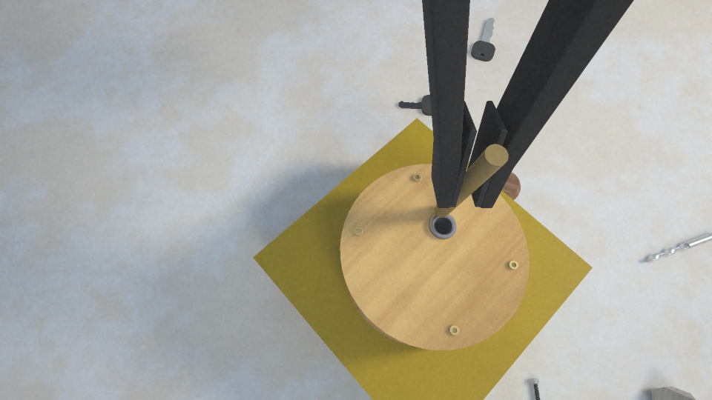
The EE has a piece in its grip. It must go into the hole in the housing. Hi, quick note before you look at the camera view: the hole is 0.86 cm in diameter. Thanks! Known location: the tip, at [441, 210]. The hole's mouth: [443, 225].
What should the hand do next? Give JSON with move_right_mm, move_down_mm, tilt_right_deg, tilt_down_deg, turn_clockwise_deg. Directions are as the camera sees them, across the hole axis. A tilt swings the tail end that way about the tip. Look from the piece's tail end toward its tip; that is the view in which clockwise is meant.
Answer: {"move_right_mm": 0.3, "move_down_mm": 7.4, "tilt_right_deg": -2, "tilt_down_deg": -4, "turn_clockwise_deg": 0}
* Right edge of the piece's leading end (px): [449, 210]
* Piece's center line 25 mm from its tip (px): [456, 195]
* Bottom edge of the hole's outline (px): [444, 233]
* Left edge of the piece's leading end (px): [434, 210]
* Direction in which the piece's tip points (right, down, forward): [-0.03, 0.29, 0.96]
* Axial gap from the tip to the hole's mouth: 0.4 mm
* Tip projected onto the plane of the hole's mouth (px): [441, 210]
